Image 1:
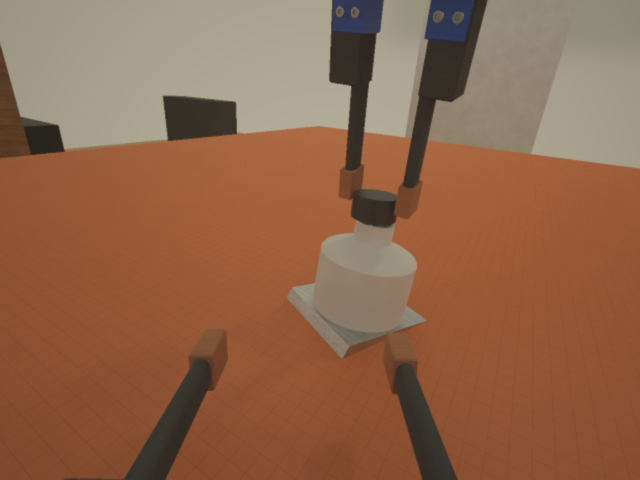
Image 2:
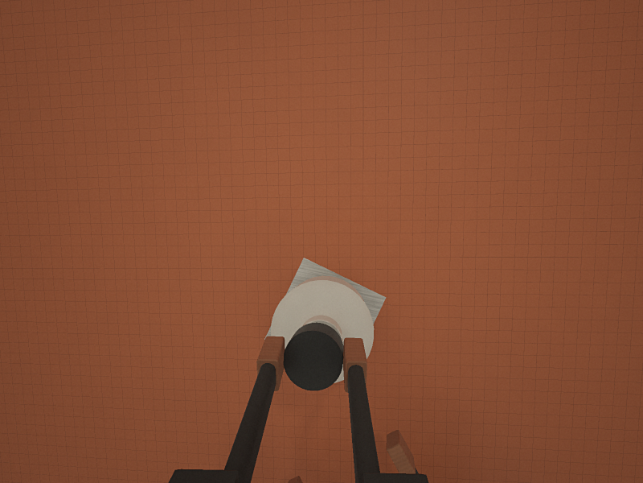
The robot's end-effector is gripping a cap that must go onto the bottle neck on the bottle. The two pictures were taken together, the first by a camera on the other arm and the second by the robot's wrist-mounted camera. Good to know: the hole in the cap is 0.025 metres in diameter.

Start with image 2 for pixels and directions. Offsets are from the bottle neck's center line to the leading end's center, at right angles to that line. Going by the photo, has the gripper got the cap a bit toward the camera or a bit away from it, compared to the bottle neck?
A bit away from the camera, 3.0 mm.
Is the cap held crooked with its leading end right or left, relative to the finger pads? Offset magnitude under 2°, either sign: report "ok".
right
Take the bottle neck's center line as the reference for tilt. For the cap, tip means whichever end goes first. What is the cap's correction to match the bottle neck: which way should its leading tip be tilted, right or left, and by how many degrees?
Left, 2 degrees
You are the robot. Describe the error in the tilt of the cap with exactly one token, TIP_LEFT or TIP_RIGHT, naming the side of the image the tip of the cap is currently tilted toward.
TIP_RIGHT
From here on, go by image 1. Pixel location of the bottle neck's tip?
[375, 221]
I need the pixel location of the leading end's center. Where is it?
[372, 217]
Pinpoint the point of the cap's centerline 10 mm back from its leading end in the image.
[375, 202]
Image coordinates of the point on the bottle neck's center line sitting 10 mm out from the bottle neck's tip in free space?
[379, 206]
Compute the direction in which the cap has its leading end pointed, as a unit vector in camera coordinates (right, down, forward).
[-0.10, 0.94, 0.34]
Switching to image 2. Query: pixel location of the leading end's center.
[316, 349]
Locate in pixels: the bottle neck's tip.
[319, 343]
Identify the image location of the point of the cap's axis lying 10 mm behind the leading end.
[314, 356]
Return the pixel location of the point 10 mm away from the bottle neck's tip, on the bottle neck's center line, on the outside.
[318, 349]
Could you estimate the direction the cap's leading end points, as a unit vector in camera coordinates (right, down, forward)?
[0.08, -0.01, 1.00]
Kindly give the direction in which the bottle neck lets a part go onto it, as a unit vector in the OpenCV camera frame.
[0.03, 0.02, 1.00]
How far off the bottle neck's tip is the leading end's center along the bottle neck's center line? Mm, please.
2.3 mm
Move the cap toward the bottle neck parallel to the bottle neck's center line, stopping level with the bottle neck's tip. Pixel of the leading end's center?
[316, 348]
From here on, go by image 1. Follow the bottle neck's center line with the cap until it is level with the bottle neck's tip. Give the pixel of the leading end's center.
[372, 221]
